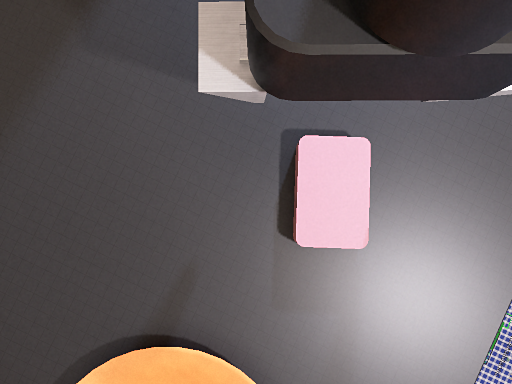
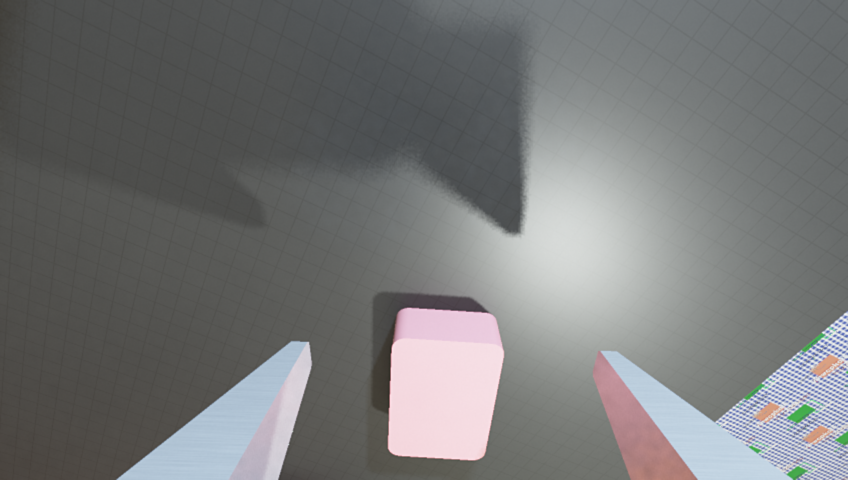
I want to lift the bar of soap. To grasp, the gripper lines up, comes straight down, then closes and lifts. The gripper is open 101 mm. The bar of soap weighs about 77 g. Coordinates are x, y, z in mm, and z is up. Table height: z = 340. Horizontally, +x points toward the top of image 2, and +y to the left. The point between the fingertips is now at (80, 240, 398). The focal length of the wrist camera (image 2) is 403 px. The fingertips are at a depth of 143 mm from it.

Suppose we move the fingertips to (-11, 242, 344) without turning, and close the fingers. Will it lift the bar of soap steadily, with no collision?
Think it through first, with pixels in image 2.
Open fingertips: (353, 411) and (529, 417)
Their height above the table: 4 mm
Way in: clear.
The fingers overlap it by 19 mm from their tips.
Width at the pads: 51 mm
Once gripped, the pads press on it head-on.
Weight: about 77 g
Center of mass: (441, 386), 30 mm horizontally from the middle of where it's gripped
The pads can hold that.
Answer: Yes
